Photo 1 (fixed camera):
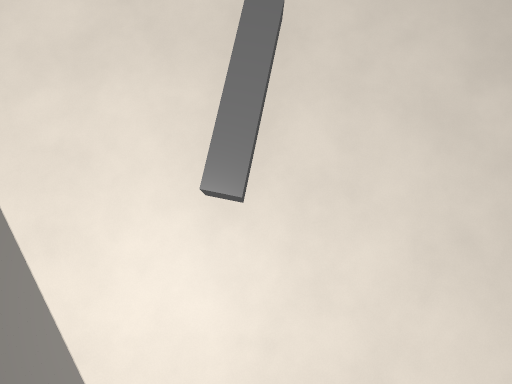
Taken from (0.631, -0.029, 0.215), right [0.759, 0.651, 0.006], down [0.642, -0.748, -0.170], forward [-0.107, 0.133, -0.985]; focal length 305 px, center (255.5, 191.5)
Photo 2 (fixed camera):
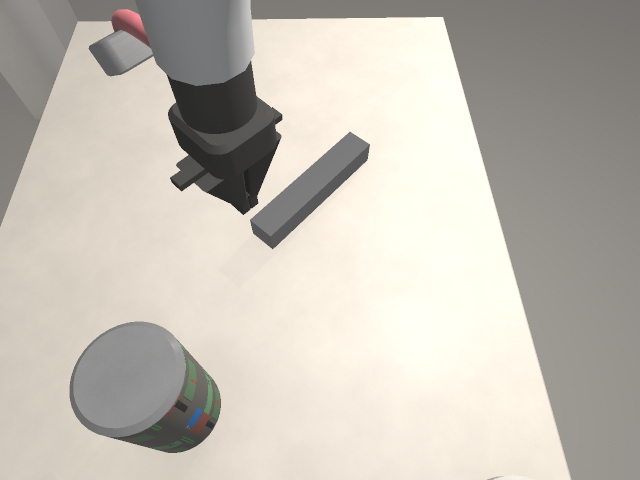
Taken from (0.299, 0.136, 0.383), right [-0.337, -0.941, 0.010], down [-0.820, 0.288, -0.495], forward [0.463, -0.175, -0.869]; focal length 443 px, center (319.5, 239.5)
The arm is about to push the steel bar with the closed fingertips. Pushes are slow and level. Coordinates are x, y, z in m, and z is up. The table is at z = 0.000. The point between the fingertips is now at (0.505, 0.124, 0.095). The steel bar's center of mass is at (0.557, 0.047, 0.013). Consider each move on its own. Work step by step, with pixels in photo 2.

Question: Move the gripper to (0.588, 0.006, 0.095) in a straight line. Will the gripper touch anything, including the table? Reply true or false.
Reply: Path of the gripper's tip: (242, 201) to (343, 96)
Height above the table: 0.095 m to 0.095 m
Nothing is in the way.
Answer: false

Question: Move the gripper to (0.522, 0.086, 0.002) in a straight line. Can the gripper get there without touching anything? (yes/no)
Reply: Path of the gripper's tip: (242, 201) to (288, 230)
Height above the table: 0.095 m to 0.002 m
After 0.077 m, a finger hits the steel bar at (271, 219).
Answer: no

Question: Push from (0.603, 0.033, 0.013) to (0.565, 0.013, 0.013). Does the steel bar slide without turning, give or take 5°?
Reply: Center of mass: (313, 187)
Path: (311, 151) to (341, 172)
Looking along the push, its line passes 0.034 m left of the center of mass.
Pushing on the left turns it clockwise.
Answer: No

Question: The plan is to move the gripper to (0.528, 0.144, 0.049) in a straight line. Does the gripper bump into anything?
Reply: Path of the gripper's tip: (242, 201) to (221, 217)
Height above the table: 0.095 m to 0.049 m
Nothing is in the way.
Answer: No.
